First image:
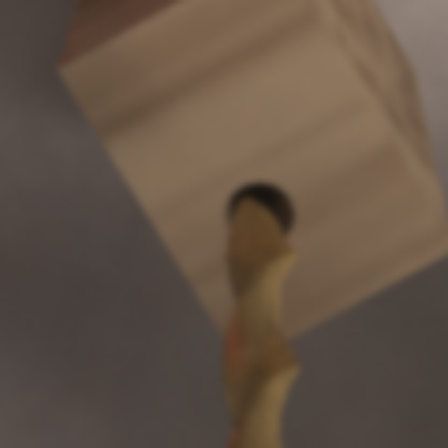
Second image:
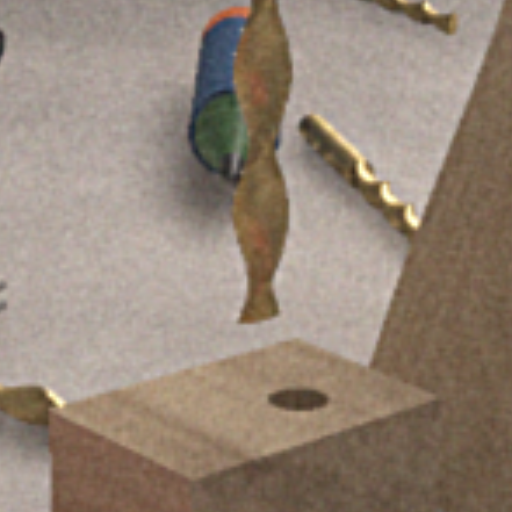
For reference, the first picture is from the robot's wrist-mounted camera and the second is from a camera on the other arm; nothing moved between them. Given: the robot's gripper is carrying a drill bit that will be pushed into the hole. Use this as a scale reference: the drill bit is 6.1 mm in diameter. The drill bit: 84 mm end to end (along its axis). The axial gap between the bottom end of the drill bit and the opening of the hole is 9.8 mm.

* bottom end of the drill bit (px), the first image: (261,225)
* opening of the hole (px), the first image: (259,215)
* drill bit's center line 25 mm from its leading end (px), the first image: (261,405)
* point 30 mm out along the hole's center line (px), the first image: (259,419)
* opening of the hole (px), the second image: (298,399)
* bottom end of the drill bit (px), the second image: (259,316)
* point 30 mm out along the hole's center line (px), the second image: (304,132)
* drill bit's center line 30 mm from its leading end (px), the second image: (263,40)
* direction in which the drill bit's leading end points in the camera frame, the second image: [-0.05, 0.93, 0.37]
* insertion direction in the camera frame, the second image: [-0.05, 0.93, 0.37]
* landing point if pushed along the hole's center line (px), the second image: (258,401)
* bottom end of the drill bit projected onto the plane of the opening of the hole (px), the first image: (261,171)
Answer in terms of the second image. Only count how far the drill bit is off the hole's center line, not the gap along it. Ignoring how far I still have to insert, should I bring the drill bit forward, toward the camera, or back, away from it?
I should bring it back.
